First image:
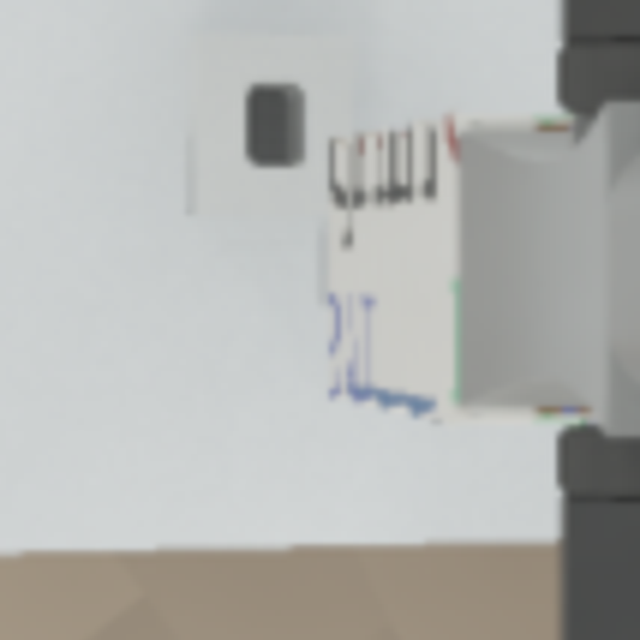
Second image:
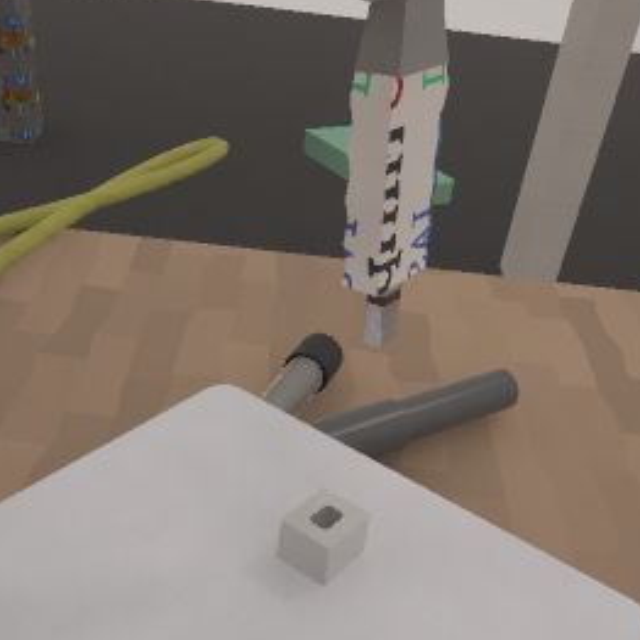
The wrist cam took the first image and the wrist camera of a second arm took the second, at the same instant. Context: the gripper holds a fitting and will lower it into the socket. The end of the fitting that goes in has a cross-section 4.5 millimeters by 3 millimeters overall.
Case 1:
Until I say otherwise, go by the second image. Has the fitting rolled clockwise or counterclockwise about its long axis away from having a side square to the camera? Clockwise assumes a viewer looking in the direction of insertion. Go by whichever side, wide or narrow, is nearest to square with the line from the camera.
Clockwise
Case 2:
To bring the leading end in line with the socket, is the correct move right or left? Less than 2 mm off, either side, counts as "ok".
Left
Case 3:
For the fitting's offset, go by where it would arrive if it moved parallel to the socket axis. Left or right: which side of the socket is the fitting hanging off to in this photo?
right
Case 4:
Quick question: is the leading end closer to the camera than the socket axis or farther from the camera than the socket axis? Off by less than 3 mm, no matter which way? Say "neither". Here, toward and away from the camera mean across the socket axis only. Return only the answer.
Farther
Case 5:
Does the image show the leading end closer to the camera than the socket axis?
No
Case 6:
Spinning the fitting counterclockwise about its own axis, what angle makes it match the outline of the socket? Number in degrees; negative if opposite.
0
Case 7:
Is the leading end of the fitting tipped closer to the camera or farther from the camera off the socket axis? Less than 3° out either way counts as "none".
none
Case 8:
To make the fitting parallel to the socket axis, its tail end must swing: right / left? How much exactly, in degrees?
Right, 5°
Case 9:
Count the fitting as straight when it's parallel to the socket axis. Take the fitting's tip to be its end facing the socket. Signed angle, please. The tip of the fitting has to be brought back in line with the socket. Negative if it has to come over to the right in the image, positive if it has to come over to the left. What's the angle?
5°
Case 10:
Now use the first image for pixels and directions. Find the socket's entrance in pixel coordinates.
(276, 125)
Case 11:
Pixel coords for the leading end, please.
(343, 269)
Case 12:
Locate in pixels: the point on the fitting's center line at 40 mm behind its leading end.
(574, 269)
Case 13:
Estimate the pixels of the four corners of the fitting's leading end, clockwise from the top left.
(319, 231), (368, 232), (368, 306), (319, 306)
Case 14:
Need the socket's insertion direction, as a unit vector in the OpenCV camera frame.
[-0.24, -0.03, 0.97]
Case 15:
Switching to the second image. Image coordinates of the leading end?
(380, 340)
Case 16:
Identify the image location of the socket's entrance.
(326, 516)
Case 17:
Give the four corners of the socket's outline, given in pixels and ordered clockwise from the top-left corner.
(307, 519), (327, 503), (345, 514), (326, 530)
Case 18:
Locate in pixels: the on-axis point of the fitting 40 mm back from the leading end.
(406, 11)
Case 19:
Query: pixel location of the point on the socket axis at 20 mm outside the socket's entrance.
(343, 411)
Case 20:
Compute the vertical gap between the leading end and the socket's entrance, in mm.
28.0 mm
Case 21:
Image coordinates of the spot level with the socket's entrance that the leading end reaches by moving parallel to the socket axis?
(352, 491)
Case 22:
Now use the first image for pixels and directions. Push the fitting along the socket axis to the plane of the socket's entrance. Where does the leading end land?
(286, 255)
